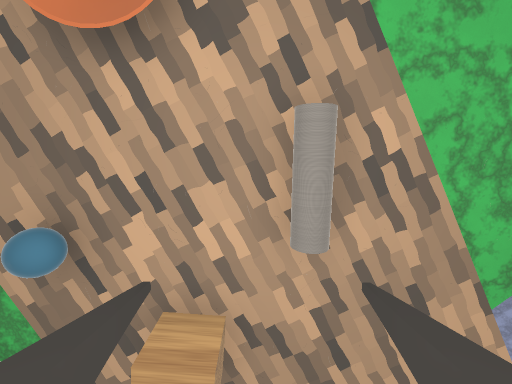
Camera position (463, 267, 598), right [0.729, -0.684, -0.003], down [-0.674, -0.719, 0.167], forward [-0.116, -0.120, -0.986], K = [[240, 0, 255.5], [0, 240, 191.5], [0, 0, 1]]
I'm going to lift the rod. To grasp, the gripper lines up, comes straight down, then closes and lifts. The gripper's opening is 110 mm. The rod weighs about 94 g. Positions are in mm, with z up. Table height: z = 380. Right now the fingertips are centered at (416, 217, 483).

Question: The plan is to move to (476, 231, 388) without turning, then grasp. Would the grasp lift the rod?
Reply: Yes.

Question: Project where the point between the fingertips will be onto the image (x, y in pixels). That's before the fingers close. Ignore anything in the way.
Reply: (294, 171)
